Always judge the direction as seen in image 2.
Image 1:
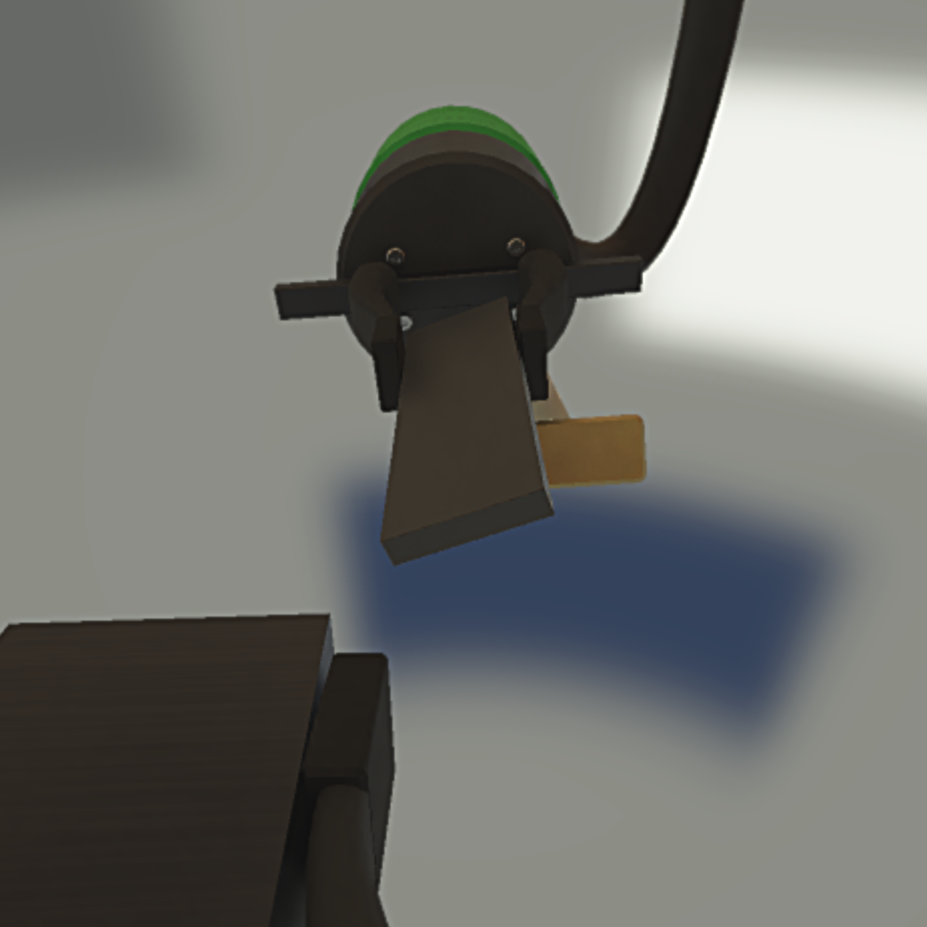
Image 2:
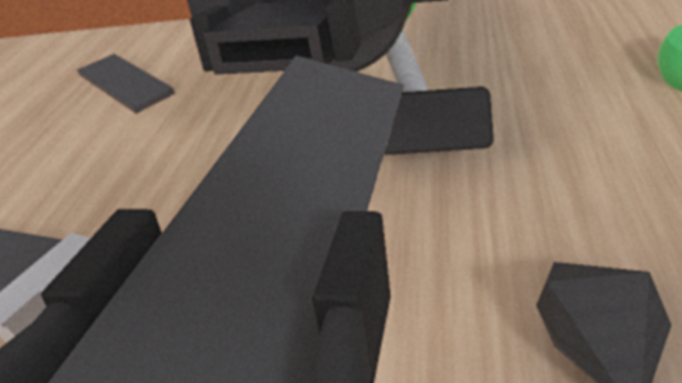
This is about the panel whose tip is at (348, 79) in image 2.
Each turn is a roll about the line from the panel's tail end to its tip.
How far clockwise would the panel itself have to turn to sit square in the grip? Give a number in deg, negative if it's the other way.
-17

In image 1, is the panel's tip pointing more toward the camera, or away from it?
toward

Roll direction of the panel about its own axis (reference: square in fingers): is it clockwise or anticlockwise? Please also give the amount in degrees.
17 degrees clockwise
